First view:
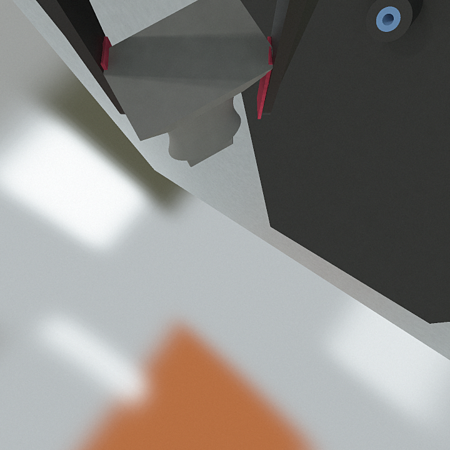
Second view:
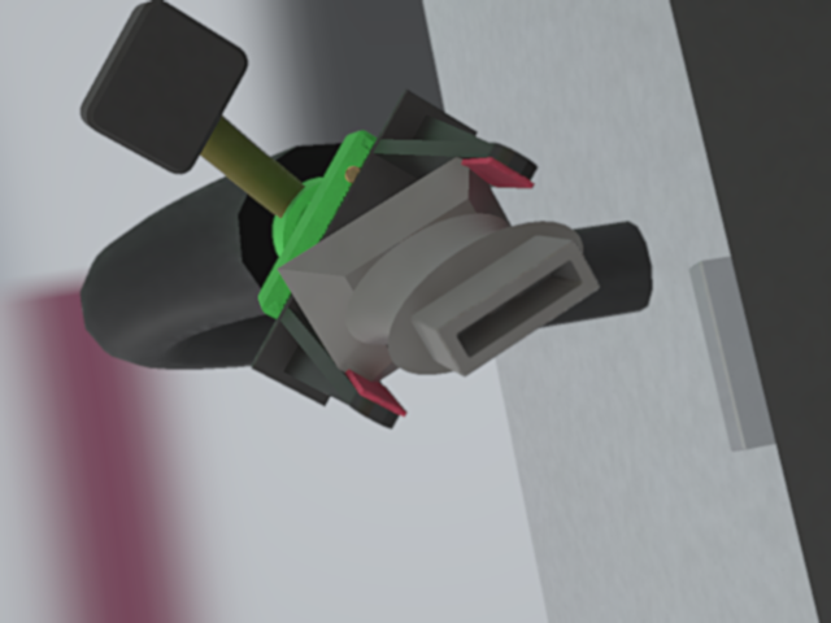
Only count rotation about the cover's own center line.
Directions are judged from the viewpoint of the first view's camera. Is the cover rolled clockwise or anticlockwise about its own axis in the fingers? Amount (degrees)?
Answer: 30° anticlockwise

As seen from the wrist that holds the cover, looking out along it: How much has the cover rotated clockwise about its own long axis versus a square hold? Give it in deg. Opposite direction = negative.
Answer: -30

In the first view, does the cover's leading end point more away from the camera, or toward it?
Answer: away
